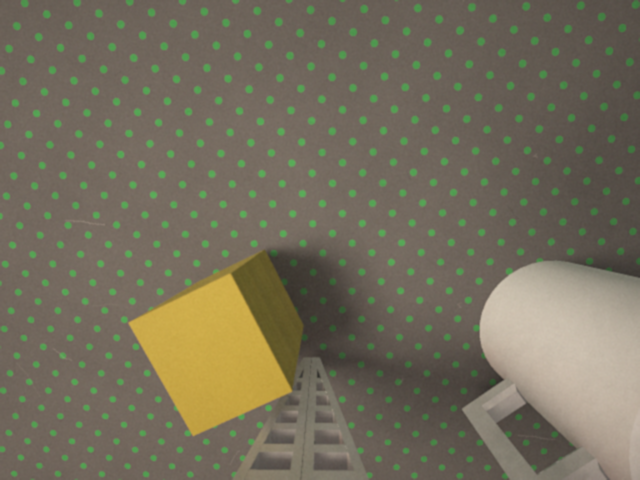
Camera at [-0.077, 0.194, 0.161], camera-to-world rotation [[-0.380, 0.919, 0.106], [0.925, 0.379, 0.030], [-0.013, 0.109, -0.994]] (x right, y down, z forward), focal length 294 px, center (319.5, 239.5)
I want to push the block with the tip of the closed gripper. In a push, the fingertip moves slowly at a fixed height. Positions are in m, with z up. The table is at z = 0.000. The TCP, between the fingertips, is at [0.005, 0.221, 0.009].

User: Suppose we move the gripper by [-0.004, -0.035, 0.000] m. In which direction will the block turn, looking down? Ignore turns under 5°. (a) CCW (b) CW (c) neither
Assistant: b
